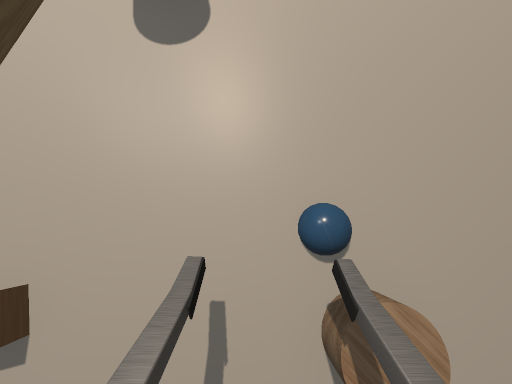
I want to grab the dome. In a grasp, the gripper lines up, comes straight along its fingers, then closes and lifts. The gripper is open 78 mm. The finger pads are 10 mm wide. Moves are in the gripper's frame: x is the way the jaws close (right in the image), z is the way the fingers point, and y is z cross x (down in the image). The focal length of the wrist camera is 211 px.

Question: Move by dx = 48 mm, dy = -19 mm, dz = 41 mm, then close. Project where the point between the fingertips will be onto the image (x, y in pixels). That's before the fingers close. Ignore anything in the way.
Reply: (332, 203)

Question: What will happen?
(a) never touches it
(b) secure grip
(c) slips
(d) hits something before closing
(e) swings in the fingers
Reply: a

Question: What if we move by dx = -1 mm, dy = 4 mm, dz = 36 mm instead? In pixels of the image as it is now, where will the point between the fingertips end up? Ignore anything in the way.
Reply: (265, 230)

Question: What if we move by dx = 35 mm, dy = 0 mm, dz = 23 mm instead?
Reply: (317, 239)

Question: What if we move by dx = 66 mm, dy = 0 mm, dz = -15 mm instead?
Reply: (391, 287)

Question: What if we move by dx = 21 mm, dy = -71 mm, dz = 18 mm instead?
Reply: (315, 140)

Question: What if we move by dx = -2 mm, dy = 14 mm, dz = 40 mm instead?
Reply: (263, 237)

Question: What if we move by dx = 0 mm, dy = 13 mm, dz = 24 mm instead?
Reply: (266, 251)

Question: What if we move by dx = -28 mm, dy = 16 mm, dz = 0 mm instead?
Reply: (224, 280)
